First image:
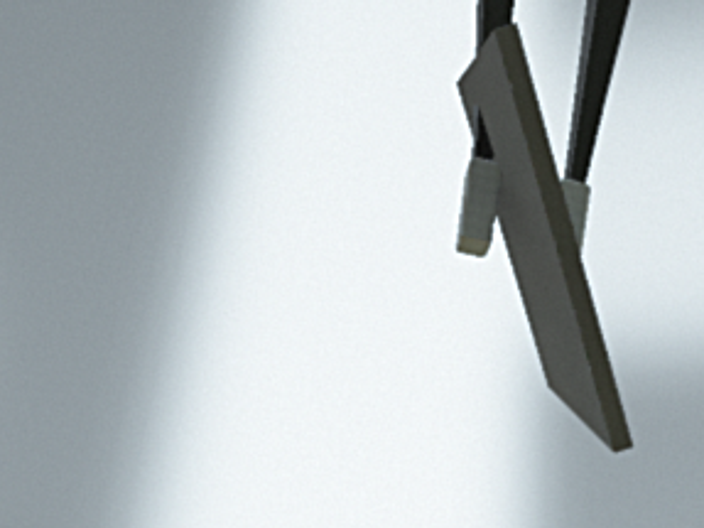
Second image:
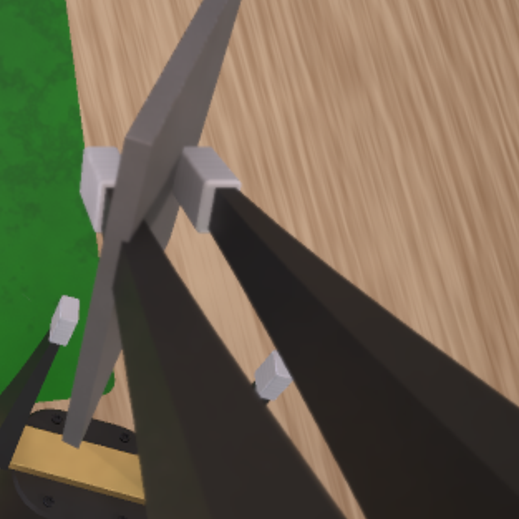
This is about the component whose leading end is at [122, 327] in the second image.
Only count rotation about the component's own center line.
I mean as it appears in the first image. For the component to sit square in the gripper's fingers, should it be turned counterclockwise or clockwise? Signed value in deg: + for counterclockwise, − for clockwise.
-29
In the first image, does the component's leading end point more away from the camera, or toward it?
toward
